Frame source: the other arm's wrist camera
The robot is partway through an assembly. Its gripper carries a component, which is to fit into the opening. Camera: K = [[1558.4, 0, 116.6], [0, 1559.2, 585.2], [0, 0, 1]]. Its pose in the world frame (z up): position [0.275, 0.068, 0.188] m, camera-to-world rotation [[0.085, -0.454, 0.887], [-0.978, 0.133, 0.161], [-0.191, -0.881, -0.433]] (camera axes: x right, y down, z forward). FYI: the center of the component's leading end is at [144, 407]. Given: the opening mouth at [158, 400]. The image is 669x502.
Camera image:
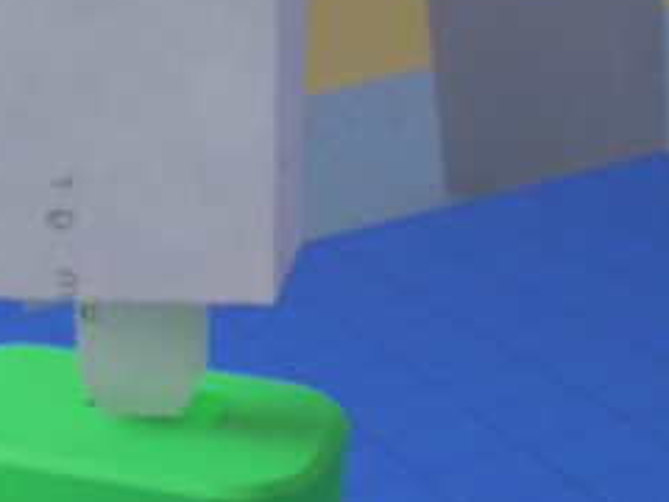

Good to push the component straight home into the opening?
Not yet. Swing the component's tail end 3 deg right and 4 deg closer to the camera, pivoting on its leading end. Turn it 8 deg clockwise, as seen from its tail end. Move the component 1.2 mm right and 4.1 mm farther from the camera. Then guide it straight in.
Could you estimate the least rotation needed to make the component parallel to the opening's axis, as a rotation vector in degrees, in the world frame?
[3, -4, -1]
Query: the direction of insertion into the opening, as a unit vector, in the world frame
[0.03, 0.21, -0.98]
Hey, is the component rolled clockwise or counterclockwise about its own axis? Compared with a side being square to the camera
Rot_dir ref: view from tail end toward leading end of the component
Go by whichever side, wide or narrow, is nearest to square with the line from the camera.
Clockwise
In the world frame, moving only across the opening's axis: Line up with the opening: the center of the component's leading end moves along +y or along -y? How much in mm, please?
-y, 1.0 mm
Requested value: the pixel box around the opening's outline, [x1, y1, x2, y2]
[83, 377, 232, 424]
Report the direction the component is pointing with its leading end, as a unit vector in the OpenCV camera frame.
[0.03, 0.91, 0.42]
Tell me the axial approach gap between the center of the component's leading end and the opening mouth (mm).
0.9 mm
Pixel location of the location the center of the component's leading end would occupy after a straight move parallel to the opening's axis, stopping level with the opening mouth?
[144, 417]
